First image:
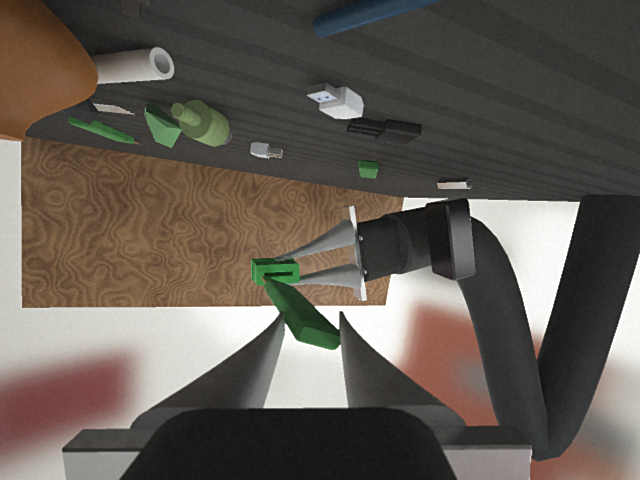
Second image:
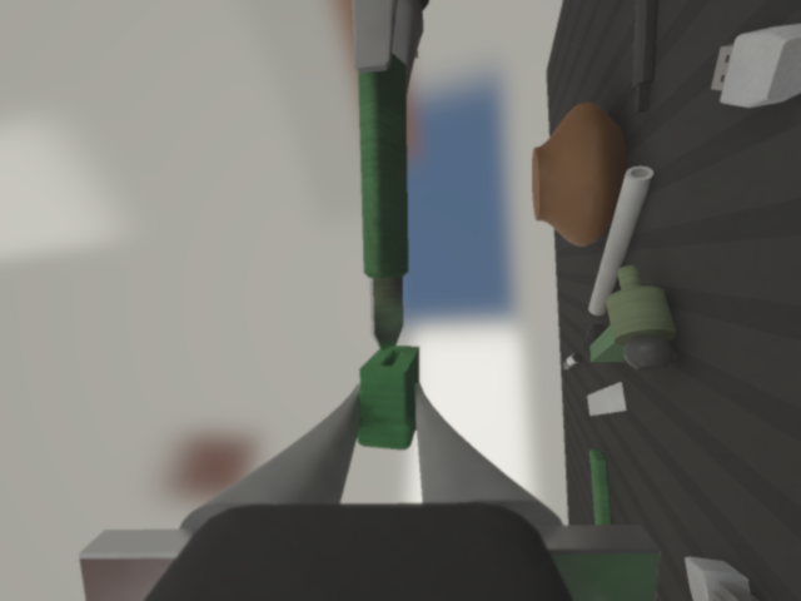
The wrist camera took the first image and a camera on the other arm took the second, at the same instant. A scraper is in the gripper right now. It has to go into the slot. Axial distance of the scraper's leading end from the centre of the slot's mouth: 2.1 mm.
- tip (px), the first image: [271, 278]
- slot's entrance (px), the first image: [278, 274]
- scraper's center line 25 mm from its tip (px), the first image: [277, 286]
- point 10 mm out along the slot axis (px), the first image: [281, 276]
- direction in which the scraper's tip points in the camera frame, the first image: [-0.35, -0.09, 0.93]
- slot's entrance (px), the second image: [392, 356]
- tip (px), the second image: [388, 347]
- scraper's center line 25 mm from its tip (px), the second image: [387, 290]
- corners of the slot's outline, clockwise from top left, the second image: [394, 349], [402, 349], [390, 365], [381, 365]
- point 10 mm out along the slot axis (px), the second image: [392, 333]
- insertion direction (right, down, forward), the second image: [0.02, 0.99, 0.11]
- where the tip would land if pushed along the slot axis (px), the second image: [388, 352]
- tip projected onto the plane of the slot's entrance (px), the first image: [271, 278]
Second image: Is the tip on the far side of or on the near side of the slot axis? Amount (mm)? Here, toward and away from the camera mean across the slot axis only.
7 mm to the far side
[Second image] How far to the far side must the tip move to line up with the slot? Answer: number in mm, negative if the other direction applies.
-7
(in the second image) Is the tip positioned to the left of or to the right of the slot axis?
left
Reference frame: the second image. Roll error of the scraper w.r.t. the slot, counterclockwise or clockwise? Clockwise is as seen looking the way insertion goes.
clockwise
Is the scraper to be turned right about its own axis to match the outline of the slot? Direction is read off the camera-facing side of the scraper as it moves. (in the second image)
yes
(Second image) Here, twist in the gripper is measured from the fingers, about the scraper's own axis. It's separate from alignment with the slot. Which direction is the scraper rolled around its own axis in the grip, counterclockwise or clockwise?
clockwise
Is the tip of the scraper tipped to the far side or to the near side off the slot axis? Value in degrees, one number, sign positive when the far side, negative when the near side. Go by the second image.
0
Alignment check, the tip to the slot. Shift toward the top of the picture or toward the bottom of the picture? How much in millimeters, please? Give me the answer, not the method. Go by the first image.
3 mm up
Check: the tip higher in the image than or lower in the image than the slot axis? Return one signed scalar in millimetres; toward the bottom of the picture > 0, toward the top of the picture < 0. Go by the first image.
+3
